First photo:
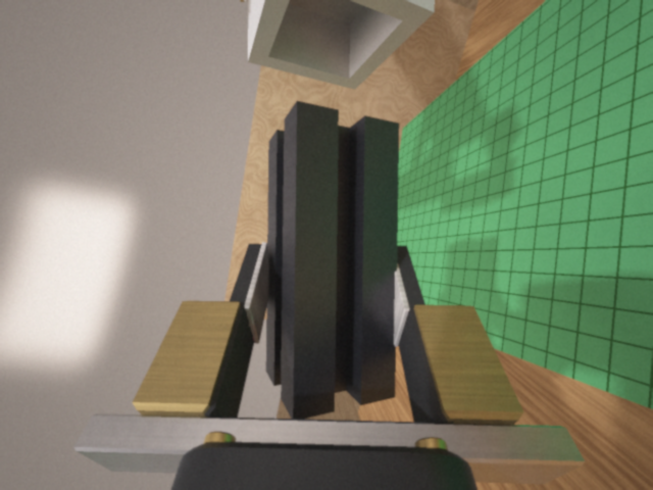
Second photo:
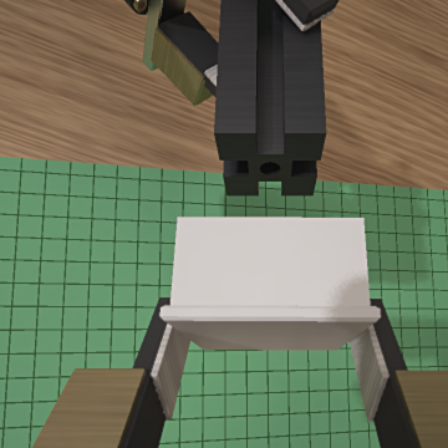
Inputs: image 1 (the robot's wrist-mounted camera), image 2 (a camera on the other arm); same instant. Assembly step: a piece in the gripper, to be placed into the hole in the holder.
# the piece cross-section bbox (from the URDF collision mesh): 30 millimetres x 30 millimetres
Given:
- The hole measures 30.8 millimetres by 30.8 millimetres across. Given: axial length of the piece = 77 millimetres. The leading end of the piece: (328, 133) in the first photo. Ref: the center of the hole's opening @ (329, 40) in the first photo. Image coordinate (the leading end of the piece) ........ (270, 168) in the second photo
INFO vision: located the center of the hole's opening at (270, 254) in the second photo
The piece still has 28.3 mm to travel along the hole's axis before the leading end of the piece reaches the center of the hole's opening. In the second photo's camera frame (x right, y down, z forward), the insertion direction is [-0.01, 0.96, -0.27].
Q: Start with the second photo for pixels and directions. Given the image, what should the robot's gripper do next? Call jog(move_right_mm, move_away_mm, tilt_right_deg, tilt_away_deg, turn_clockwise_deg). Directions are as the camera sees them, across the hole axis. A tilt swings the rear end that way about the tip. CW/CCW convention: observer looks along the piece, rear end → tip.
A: jog(0.2, 0.0, 0, 0, 0)

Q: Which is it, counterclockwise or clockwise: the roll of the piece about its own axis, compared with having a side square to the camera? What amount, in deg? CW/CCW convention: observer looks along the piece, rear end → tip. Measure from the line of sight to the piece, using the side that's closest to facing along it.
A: 0 degrees

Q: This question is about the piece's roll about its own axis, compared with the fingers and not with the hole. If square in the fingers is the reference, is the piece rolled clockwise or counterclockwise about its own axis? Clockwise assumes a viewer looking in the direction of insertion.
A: clockwise
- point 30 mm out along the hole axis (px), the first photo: (327, 138)
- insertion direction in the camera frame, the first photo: [0.01, -1.00, -0.01]
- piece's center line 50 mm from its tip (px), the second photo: (270, 43)
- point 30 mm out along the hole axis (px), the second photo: (270, 164)
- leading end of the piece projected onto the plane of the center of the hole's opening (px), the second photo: (269, 254)
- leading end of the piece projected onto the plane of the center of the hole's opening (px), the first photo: (329, 40)
